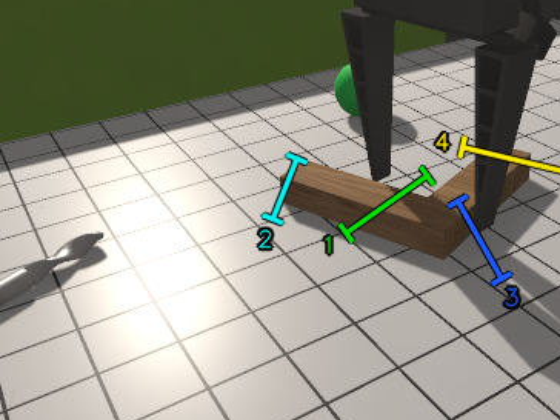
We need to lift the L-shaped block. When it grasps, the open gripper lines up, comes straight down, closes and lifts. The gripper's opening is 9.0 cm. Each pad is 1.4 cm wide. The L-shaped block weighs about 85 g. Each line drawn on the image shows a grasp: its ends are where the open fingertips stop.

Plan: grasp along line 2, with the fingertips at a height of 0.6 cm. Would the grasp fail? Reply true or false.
true
